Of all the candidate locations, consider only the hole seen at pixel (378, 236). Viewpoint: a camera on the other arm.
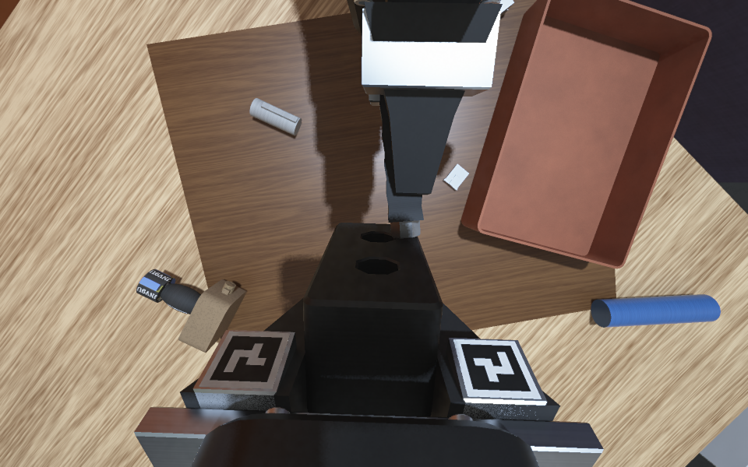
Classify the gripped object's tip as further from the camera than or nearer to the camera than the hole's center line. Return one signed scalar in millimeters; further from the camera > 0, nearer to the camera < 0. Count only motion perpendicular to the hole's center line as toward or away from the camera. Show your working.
Tip at [405, 234], hole at [378, 236]
Gap along the axis ≈ 0.9 mm
Pushed straight in, it lands at [405, 237]
Its miss has a component of 0.7 px further from the camera
Scale that way ≈ 0.84 px/mm
Offset = 0.7 / 0.84 = 0.8 mm
So: 0.8
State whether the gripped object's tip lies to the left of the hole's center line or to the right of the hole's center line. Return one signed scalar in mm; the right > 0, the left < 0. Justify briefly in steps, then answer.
Tip at [405, 234], hole at [378, 236]
Gap along the axis ≈ 0.9 mm
Pushed straight in, it lands at [405, 237]
Its miss has a component of 27.4 px to the right
Scale that way ≈ 2.72 px/mm
Offset = 27.4 / 2.72 = 10.1 mm
So: 10.1
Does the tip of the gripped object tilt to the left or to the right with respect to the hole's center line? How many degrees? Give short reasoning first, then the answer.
Tip at [405, 234]
10 mm back along its center line: [403, 208]
If it were straight, that would be at [407, 208]
The difference has a component of 3.3 px to the left
At about 2.79 px/mm, that's 3.3 / 2.79 = 1.2 mm
Its back end leans asin(1.2 / 10) = 7° that way, so its tip points to the right
So: Right, 7°
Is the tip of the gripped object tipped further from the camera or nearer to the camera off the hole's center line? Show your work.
Tip at [405, 234]
10 mm back along its center line: [403, 208]
If it were straight, that would be at [407, 208]
The difference has a component of 0.5 px further from the camera
At about 0.62 px/mm, that's 0.5 / 0.62 = 0.8 mm
Its back end leans asin(0.8 / 10) = 5° that way, so its tip points nearer to the camera
So: Nearer
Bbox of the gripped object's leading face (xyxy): [392, 231, 419, 238]
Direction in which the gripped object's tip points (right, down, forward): [0.08, 0.97, 0.22]
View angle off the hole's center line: 72°
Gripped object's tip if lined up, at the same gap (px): [378, 234]
